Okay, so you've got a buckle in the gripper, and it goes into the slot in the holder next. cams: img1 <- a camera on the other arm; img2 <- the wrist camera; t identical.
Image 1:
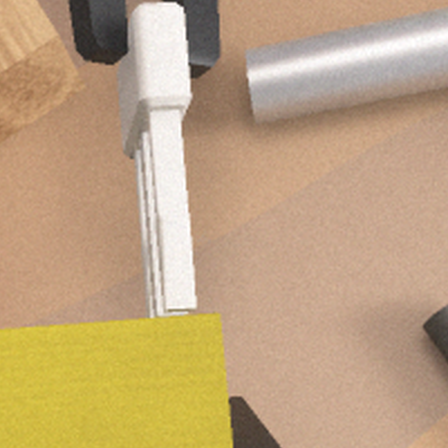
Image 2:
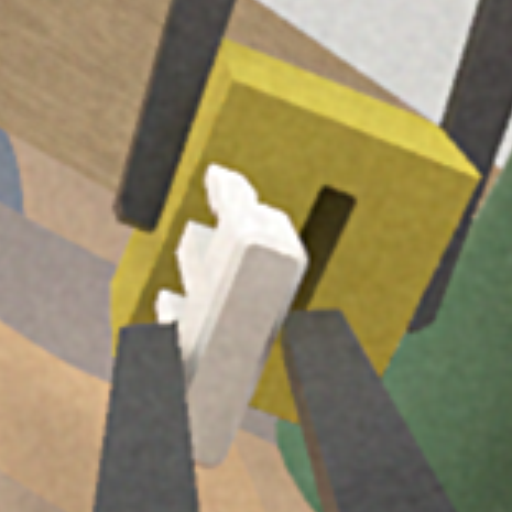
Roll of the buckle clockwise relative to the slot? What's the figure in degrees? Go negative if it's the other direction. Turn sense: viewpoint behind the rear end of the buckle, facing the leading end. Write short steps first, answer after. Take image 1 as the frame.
Across its leading end, its midline runs from (155, 321) to (185, 319)
Matched to the slot, that would run from (155, 321) to (186, 319)
So it's rolled about 2° anticlockwise
So: -2
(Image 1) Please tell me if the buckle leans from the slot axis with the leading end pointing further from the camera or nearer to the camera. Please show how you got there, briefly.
Leading end at (170, 320)
30 mm back along its center line: (154, 124)
If it were straight, that would be at (153, 127)
The difference has a component of 2.7 px nearer to the camera
At about 2.45 px/mm, that's 2.7 / 2.45 = 1.1 mm
Its rear end leans asin(1.1 / 30) = 2° that way, so its leading end points further from the camera
So: Further
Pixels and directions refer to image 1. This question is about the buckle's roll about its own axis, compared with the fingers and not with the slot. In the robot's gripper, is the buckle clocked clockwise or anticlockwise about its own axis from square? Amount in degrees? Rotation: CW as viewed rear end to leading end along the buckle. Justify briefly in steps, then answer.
Across its leading end, its midline runs from (155, 321) to (185, 319)
Square in the fingers, that would run from (158, 320) to (183, 320)
So it's rolled about 25° clockwise
So: 25° clockwise
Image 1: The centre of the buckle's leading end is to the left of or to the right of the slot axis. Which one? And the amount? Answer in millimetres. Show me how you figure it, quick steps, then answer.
Leading end at (170, 320), slot at (74, 349)
Gap along the axis ≈ 3.4 mm
Pushed straight in, it lands at (172, 342)
Its miss has a component of 98.2 px to the right
Scale that way ≈ 6.73 px/mm
Offset = 98.2 / 6.73 = 14.6 mm
So: 14.6 mm right
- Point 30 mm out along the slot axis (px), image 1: (59, 153)
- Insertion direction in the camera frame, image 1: [0.08, 0.99, -0.11]
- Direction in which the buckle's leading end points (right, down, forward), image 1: [0.07, 0.99, -0.07]
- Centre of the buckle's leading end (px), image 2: (199, 241)
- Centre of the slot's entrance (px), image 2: (305, 267)
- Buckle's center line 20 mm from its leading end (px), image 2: (212, 287)
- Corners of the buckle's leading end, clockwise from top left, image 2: (210, 164), (244, 176), (188, 316), (155, 304)
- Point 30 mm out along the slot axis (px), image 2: (337, 351)
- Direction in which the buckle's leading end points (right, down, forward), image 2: [-0.04, -0.32, 0.95]
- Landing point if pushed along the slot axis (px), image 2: (198, 233)
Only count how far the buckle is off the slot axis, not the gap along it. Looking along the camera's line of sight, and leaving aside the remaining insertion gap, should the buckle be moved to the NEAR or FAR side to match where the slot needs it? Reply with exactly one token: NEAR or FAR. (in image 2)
FAR
